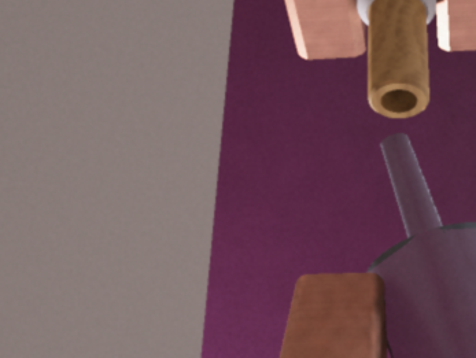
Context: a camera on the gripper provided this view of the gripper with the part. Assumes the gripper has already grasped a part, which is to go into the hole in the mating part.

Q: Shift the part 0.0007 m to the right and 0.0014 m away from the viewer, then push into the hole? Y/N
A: No. Swing the part's tail end 16° to the left and 5° toward the viewer, pivoting on its tip. Then make that move, and guide it straight in.

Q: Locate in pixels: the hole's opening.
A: [399, 101]

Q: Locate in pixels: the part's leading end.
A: [394, 141]

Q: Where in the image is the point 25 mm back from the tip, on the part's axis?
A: [453, 315]

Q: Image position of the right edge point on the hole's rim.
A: [417, 101]

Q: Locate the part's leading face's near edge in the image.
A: [394, 133]

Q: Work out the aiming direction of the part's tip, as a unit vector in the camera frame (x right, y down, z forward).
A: [-0.30, -0.90, 0.33]

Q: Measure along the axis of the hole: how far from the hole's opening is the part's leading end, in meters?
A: 0.0075 m

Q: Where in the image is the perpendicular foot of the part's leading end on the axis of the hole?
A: [400, 147]

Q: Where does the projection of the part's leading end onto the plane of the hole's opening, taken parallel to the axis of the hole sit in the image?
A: [393, 94]

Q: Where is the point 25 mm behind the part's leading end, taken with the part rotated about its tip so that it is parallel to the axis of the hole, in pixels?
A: [397, 316]

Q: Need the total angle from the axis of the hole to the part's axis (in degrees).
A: 16°
